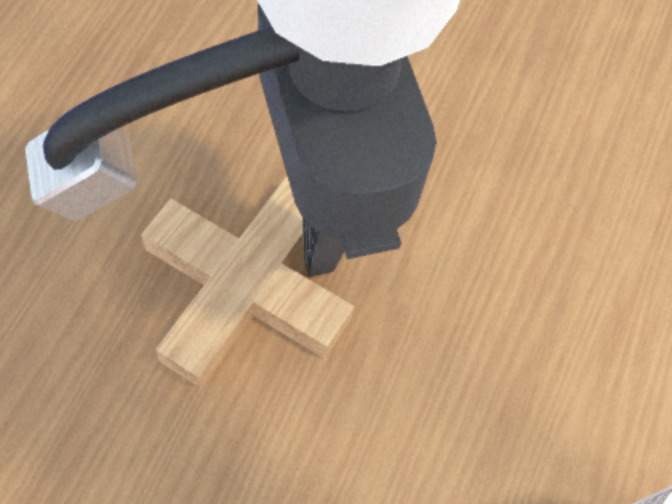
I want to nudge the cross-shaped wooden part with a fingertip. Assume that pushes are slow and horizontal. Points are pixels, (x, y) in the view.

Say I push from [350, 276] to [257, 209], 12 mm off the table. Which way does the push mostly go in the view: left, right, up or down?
left

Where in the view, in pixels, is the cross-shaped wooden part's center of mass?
[246, 277]

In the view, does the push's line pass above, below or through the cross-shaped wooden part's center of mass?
Above it

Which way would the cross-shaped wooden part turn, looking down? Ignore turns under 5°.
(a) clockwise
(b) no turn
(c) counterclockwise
c
